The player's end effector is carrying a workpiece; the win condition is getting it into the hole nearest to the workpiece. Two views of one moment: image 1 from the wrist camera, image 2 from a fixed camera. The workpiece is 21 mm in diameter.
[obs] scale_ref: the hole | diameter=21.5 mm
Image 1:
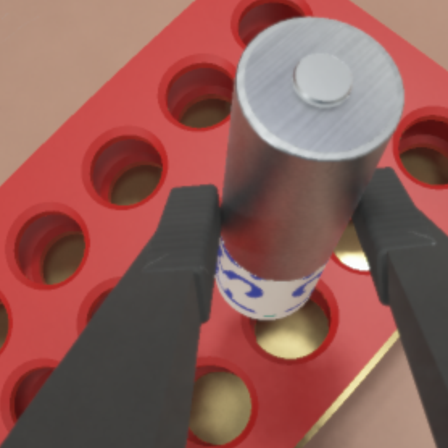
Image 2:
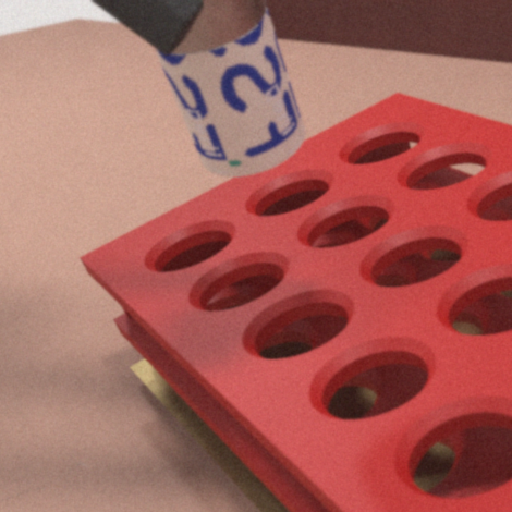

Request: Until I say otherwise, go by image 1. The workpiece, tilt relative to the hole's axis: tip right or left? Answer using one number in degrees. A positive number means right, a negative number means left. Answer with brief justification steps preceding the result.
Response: Tip at (265, 271)
50 mm back along its center line: (298, 159)
If it were straight, that would be at (246, 194)
The difference has a component of 52.2 px right
At about 7.01 px/mm, that's 52.2 / 7.01 = 7.4 mm
Its back end leans asin(7.4 / 50) = 9° that way, so its tip points left
Answer: -9

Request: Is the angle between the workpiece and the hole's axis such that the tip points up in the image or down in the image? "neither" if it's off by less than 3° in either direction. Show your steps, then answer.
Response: Tip at (265, 271)
50 mm back along its center line: (298, 159)
If it were straight, that would be at (246, 194)
The difference has a component of 36.7 px up in the image
At about 6.61 px/mm, that's 36.7 / 6.61 = 5.6 mm
Its back end leans asin(5.6 / 50) = 6° that way, so its tip points down in the image
Answer: Down

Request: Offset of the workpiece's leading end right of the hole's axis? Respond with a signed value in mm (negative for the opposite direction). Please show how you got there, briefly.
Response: Tip at (265, 271), hole at (289, 316)
Gap along the axis ≈ 39.0 mm
Pushed straight in, it lands at (273, 303)
Its miss has a component of 16.3 px left
Scale that way ≈ 3.88 px/mm
Offset = 16.3 / 3.88 = 4.2 mm
Answer: -4.2

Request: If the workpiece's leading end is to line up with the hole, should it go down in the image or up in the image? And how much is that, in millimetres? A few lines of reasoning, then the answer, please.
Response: Tip at (265, 271), hole at (289, 316)
Gap along the axis ≈ 39.0 mm
Pushed straight in, it lands at (273, 303)
Its miss has a component of 12.7 px up in the image
Scale that way ≈ 3.8 px/mm
Offset = 12.7 / 3.8 = 3.3 mm
Answer: Down, 3.3 mm

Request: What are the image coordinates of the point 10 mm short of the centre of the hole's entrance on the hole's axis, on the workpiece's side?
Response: (288, 310)

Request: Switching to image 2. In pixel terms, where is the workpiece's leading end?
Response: (253, 145)

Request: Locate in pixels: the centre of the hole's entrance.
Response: (298, 323)

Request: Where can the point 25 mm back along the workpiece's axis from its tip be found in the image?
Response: (209, 25)

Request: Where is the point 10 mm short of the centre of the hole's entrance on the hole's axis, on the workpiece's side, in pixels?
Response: (282, 284)

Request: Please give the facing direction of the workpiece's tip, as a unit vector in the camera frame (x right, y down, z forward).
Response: [0.19, 0.67, 0.72]

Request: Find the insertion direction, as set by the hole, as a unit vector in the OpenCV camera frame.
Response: [0.26, 0.77, 0.58]

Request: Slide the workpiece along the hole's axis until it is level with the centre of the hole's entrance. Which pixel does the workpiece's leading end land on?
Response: (318, 310)

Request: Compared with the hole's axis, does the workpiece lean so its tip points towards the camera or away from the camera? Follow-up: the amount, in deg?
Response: Away, 11°

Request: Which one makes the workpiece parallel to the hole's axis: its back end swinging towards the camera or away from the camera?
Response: Away
